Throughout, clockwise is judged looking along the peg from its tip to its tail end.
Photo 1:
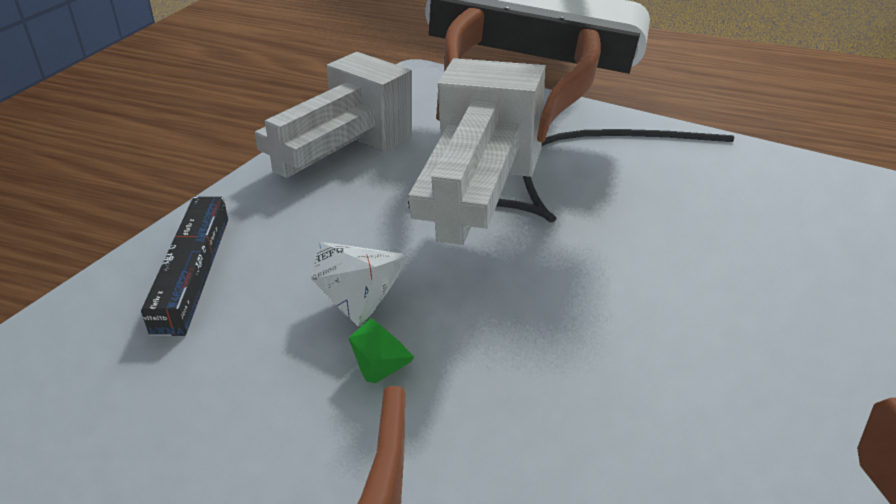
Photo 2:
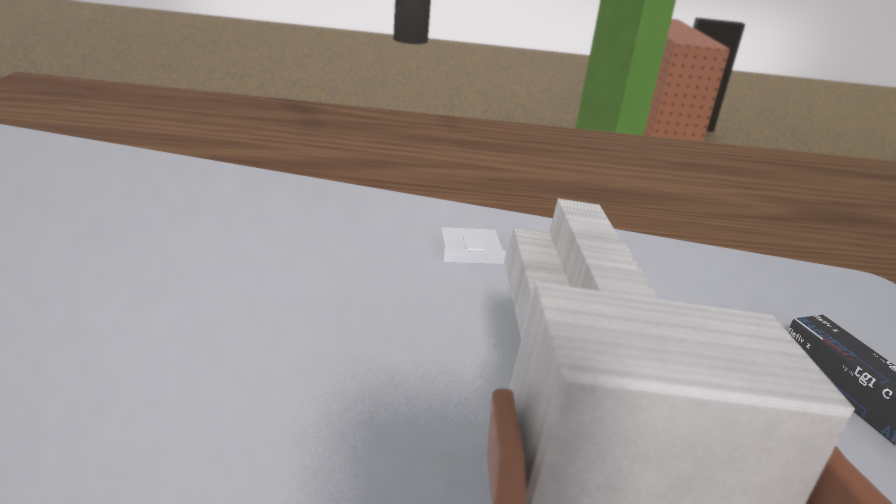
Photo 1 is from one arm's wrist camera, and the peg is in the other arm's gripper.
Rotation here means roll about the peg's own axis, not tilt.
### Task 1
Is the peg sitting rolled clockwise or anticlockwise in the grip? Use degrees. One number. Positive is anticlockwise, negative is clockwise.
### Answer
7.1
